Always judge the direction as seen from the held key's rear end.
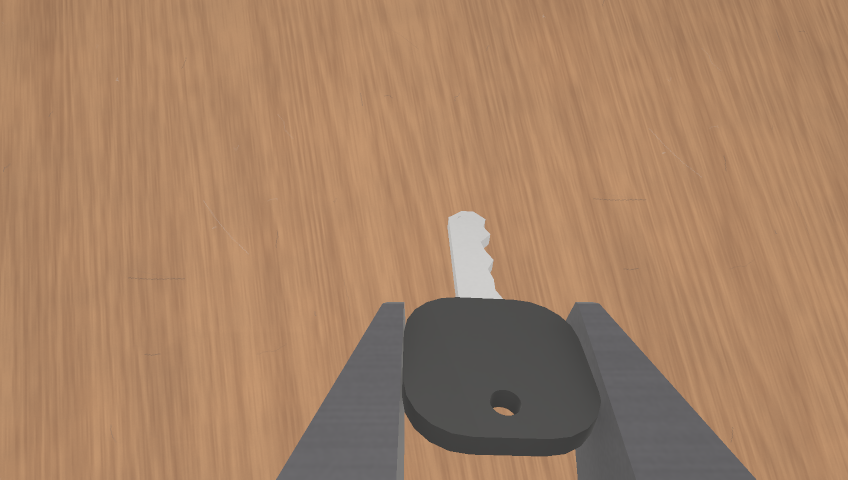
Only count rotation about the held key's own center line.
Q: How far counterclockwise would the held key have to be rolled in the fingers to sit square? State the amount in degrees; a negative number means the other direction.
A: 4
